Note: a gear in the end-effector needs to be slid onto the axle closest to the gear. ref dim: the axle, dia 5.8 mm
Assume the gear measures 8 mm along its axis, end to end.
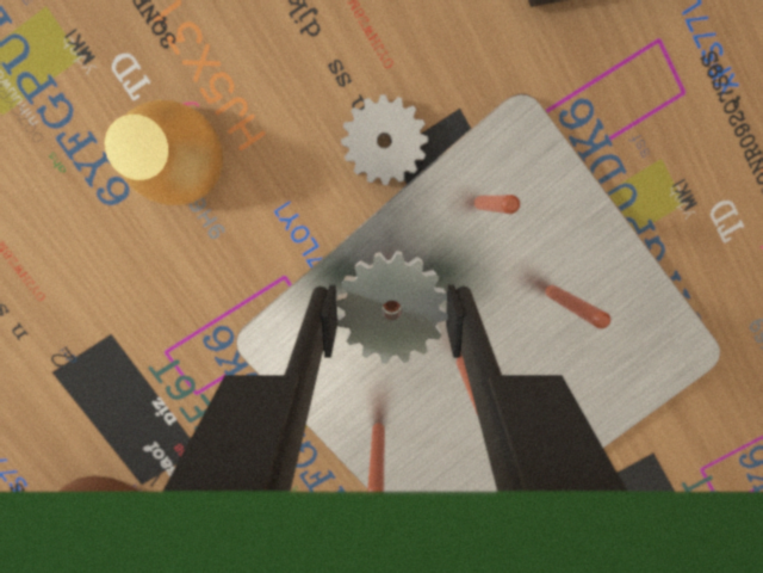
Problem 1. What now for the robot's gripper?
It's lined up and straight, so slide it straight on.
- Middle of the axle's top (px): [391, 304]
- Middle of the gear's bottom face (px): [391, 304]
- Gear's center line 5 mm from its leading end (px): [391, 308]
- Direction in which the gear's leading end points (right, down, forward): [0.00, -0.20, 0.98]
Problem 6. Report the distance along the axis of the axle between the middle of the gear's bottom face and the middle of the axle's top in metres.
Unclear from nearly end-on: about 0.000 to 0.008 m. A look from the side would settle it.
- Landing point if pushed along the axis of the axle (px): [391, 304]
